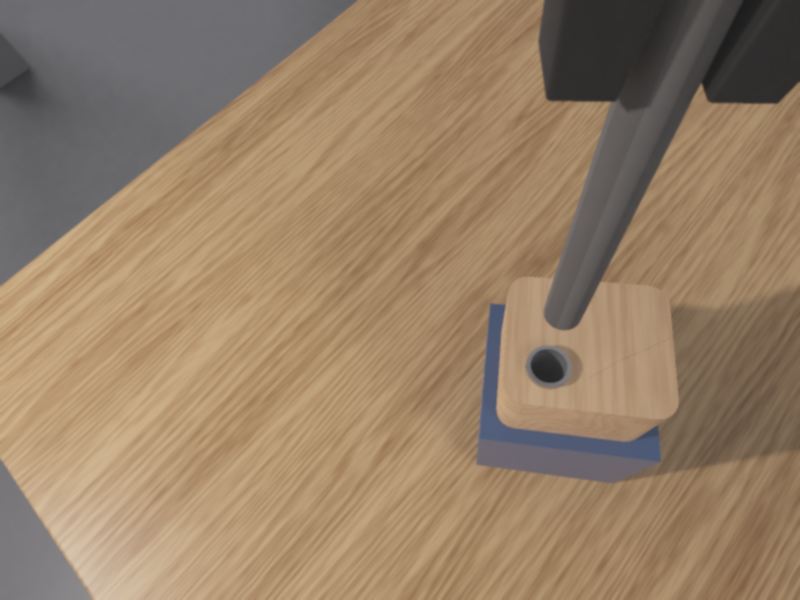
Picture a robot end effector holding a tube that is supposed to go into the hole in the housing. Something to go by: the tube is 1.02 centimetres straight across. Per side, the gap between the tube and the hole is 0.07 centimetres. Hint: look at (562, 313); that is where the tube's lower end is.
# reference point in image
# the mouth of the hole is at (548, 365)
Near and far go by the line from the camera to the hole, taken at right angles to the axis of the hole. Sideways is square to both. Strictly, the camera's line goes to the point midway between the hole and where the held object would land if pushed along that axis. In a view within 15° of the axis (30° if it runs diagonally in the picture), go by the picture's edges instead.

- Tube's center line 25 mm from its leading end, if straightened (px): (581, 267)
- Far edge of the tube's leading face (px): (569, 298)
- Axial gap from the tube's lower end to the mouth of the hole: 29.7 mm
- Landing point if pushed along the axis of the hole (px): (546, 351)
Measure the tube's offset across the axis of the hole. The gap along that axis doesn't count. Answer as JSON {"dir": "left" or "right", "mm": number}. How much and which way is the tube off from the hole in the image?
{"dir": "left", "mm": 2.3}
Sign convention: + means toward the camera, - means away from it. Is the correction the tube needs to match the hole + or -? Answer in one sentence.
The correction is +.
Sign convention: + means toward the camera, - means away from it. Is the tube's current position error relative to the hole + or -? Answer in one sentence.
The error is -.
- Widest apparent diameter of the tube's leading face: 39 px
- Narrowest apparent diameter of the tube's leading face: 33 px
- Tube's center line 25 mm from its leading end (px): (581, 267)
